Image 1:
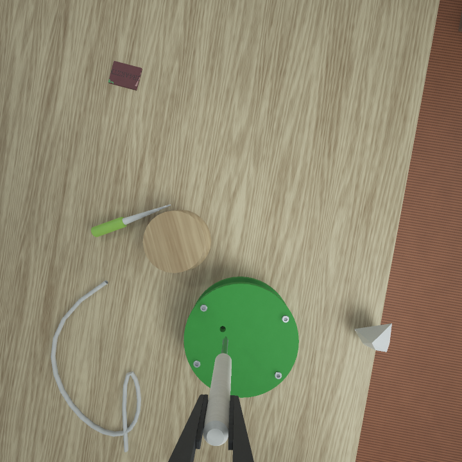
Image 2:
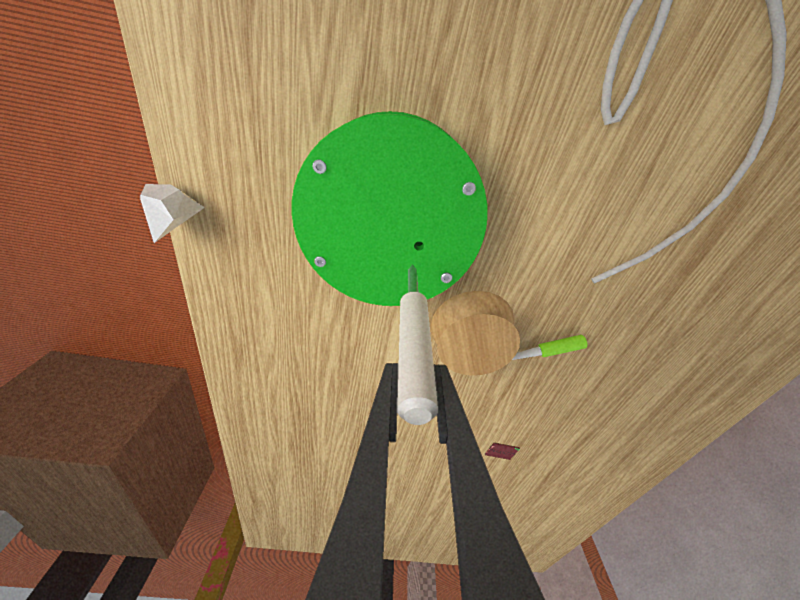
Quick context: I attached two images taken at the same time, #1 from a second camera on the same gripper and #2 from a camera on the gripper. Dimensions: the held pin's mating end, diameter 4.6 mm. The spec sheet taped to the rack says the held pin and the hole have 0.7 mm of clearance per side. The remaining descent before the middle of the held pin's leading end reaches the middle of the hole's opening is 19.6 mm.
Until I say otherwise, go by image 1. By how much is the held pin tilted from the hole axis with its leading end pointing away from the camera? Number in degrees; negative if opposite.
0.0

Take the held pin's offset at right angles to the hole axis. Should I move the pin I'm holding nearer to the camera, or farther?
I should move it farther.

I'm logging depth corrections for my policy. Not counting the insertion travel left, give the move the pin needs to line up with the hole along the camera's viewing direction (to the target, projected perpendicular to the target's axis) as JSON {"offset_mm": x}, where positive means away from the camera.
{"offset_mm": 2.9}

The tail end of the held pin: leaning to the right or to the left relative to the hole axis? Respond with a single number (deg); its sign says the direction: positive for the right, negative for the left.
0.0
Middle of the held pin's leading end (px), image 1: (226, 336)
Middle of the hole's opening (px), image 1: (222, 329)
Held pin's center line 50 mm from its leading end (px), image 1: (222, 373)
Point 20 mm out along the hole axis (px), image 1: (221, 339)
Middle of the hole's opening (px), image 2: (418, 245)
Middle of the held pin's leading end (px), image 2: (412, 264)
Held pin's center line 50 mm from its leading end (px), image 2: (414, 321)
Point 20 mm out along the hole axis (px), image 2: (420, 261)
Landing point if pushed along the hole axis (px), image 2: (411, 249)
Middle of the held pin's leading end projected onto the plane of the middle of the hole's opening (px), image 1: (227, 326)
